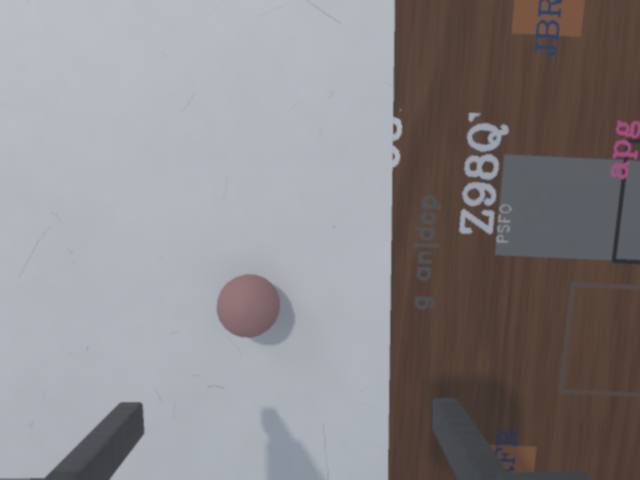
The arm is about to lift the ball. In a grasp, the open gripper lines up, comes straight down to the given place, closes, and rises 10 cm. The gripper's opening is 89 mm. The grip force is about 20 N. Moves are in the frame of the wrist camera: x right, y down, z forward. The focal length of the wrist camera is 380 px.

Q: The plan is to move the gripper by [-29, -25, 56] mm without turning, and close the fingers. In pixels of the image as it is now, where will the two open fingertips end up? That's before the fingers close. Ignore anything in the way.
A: [139, 306] and [333, 303]

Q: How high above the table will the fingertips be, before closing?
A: 29 mm

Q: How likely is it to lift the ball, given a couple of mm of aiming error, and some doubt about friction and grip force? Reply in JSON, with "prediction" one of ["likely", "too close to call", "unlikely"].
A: {"prediction": "unlikely"}

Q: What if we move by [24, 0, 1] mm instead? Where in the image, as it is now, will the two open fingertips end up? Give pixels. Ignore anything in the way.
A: [224, 415] and [508, 411]

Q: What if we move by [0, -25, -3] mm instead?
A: [140, 338] and [434, 334]
